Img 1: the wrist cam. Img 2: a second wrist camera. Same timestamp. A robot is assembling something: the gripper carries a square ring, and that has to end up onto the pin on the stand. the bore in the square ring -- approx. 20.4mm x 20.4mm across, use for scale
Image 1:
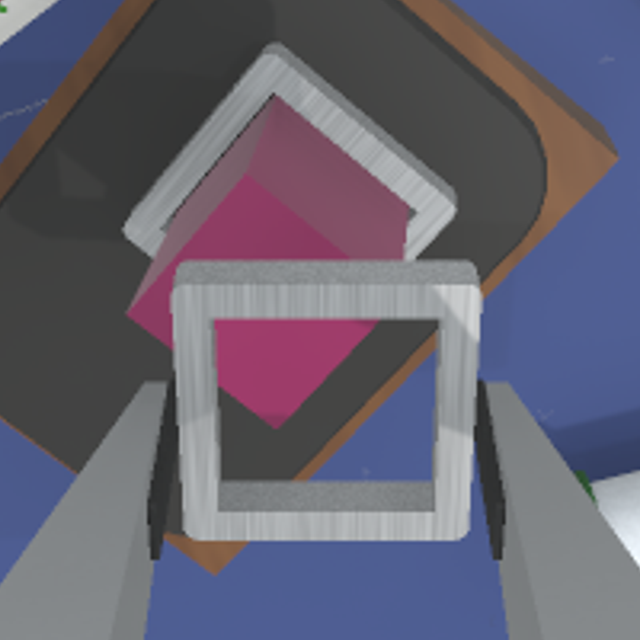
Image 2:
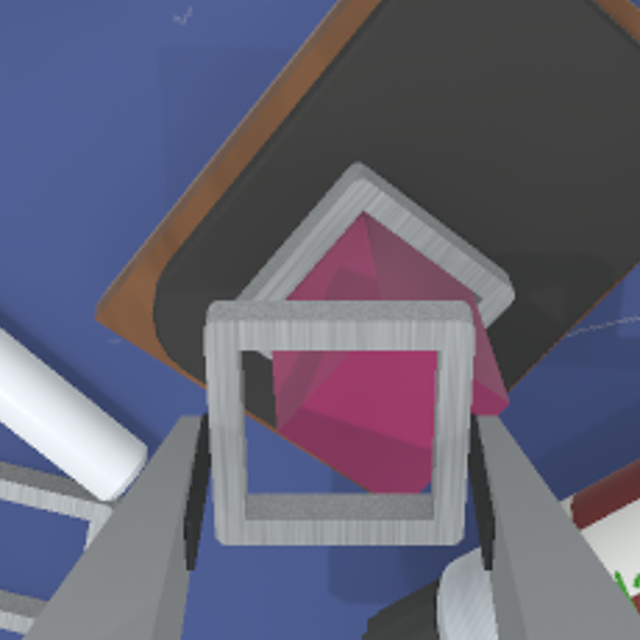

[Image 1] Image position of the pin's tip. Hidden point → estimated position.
[261, 306]
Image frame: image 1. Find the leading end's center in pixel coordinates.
[326, 389]
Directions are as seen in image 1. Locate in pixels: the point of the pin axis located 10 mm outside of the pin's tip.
[249, 348]
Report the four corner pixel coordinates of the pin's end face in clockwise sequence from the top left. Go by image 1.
[245, 172], [400, 298], [276, 430], [126, 314]
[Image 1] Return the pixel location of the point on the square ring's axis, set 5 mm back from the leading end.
[326, 417]
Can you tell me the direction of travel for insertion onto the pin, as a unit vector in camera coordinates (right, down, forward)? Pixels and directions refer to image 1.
[0.08, -0.45, 0.89]
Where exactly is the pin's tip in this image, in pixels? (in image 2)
[393, 417]
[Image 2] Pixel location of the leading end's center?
[339, 413]
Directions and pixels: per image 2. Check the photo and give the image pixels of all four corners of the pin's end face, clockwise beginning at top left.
[385, 315], [510, 403], [401, 510], [277, 432]
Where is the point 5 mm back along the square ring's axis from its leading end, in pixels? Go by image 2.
[339, 437]
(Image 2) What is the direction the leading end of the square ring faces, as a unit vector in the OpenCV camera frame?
[0.00, -0.52, 0.86]
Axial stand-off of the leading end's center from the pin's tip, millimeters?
6.9 mm
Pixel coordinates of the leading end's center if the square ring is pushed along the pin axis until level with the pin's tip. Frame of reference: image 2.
[334, 380]
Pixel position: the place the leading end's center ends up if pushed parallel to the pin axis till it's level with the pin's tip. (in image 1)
[331, 359]
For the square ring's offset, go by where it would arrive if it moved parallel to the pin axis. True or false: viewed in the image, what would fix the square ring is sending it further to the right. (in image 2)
True
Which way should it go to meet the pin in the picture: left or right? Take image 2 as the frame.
Right
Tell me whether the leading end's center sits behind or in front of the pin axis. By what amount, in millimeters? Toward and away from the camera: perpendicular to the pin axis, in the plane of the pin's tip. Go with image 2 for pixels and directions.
In front, 6.3 mm
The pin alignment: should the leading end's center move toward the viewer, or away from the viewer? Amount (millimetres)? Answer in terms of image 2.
Away, 6.3 mm
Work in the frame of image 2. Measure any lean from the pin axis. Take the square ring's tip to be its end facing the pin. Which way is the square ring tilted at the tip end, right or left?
Right
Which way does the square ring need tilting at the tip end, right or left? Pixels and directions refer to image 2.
Left
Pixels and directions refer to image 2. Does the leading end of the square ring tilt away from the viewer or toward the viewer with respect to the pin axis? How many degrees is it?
Away, 4.7°
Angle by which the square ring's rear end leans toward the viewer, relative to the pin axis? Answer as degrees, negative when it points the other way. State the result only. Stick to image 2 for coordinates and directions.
4.7
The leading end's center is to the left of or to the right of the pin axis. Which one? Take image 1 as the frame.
Right
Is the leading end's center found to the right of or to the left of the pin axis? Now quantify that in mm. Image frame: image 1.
Right, 7.8 mm
